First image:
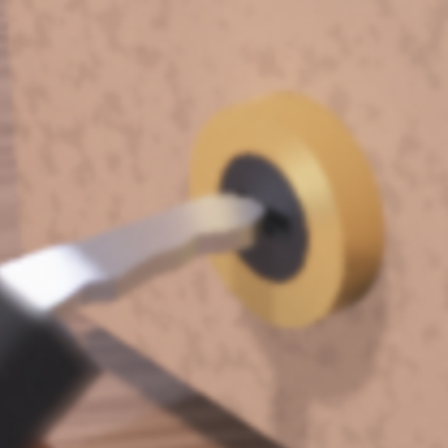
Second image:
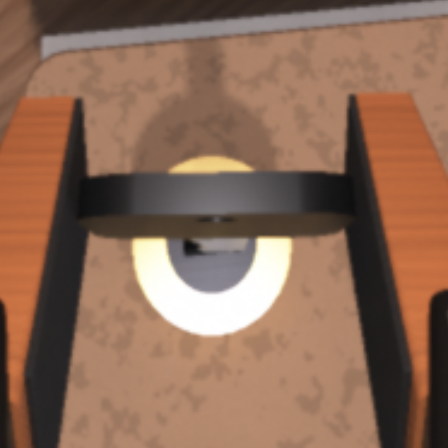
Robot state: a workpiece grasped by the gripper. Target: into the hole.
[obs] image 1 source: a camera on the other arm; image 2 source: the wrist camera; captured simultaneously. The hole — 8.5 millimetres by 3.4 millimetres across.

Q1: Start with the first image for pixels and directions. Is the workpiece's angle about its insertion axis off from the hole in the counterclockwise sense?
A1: No.

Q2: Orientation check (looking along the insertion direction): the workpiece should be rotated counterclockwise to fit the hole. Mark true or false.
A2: True
